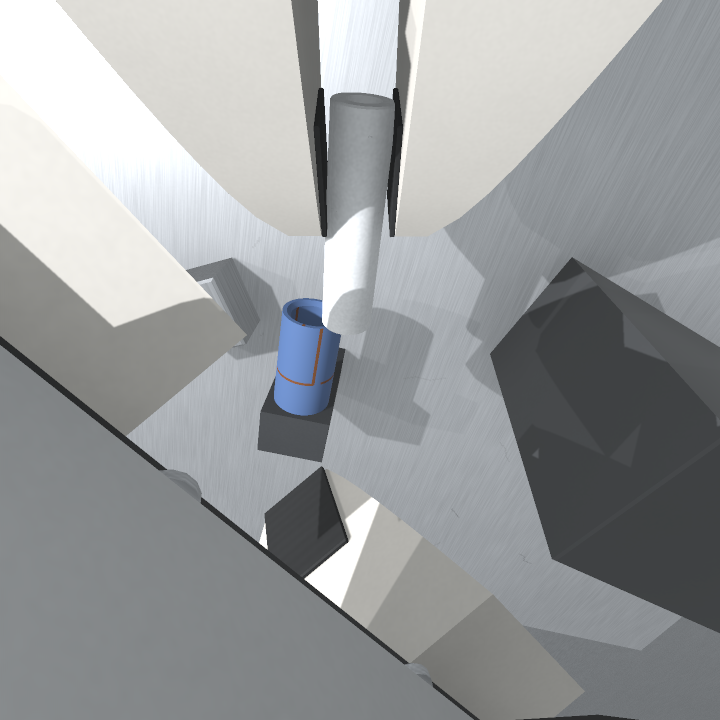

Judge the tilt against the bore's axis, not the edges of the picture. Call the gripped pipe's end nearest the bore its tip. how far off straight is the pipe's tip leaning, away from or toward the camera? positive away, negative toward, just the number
+7°
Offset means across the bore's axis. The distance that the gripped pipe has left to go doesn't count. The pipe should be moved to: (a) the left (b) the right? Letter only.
a
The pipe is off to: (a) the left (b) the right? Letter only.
b
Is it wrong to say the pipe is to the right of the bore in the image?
No
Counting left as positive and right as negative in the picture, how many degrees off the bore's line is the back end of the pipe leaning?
5°
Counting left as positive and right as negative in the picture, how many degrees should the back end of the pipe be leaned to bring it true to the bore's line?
-5°
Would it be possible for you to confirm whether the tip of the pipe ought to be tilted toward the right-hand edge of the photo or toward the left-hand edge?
It ought to be tilted toward the left-hand edge.
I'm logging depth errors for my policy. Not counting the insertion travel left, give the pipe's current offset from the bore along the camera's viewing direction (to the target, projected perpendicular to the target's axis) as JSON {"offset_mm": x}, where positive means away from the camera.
{"offset_mm": -24.9}
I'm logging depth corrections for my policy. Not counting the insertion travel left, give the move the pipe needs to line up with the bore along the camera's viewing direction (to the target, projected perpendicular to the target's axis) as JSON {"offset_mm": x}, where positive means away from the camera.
{"offset_mm": 24.9}
